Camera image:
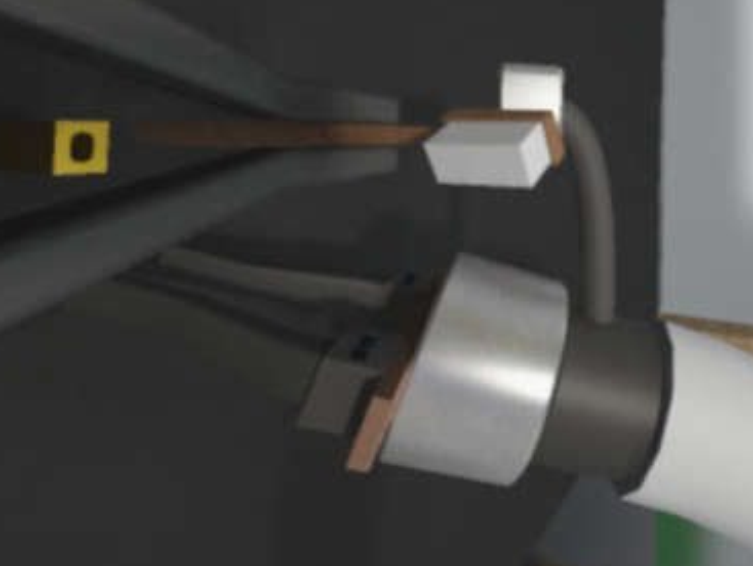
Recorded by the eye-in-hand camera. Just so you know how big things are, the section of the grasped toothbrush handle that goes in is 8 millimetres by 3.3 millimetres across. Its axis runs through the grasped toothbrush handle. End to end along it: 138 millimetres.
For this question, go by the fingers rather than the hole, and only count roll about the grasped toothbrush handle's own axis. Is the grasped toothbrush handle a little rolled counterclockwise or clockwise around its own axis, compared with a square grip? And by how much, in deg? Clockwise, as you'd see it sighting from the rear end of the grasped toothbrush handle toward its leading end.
30 degrees counterclockwise

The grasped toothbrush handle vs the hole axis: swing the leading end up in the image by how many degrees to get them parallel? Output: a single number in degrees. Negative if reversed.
0

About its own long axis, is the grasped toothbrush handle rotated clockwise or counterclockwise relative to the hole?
Counterclockwise

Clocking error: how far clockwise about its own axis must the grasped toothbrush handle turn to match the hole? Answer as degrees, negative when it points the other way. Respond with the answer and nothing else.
30
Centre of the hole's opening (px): [82, 147]
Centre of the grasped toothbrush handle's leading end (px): [139, 131]
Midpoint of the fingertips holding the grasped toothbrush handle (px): [378, 134]
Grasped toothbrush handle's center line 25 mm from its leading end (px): [193, 132]
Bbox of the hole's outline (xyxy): [69, 131, 94, 163]
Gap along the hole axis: 28.9 mm
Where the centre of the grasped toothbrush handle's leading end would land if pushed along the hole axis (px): [83, 131]
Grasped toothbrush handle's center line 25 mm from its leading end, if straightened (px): [194, 132]
